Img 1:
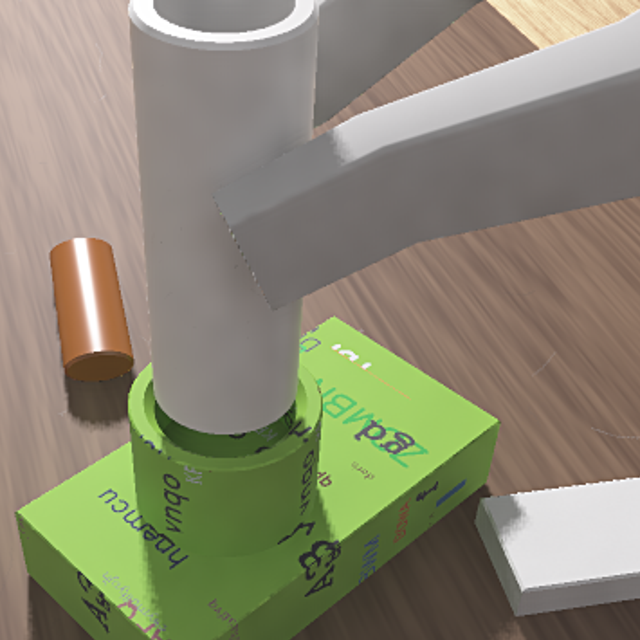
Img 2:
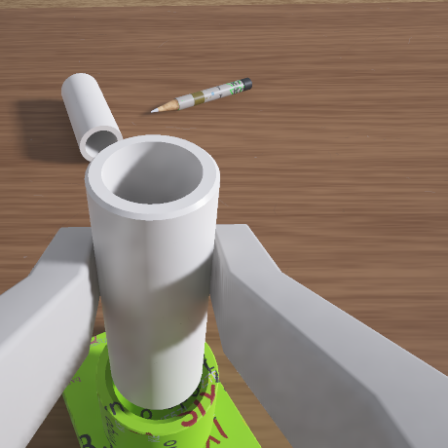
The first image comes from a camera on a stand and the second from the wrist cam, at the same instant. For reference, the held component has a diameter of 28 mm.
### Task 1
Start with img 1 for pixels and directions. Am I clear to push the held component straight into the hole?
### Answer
Yes. It's lined up and straight, so push it straight in.
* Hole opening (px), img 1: (225, 399)
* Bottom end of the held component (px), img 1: (225, 383)
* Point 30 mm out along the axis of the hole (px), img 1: (224, 275)
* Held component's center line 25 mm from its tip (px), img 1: (225, 279)
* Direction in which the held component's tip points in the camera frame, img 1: [-0.01, 0.71, 0.70]
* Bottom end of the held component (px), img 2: (156, 363)
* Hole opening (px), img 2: (156, 371)
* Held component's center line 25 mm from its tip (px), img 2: (155, 315)
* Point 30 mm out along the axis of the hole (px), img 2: (155, 313)
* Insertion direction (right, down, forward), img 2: [0.02, 0.77, 0.63]
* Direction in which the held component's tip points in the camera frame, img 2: [0.02, 0.77, 0.64]
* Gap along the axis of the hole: 4 mm
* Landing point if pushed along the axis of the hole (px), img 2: (156, 371)
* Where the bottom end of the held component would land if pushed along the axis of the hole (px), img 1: (225, 399)
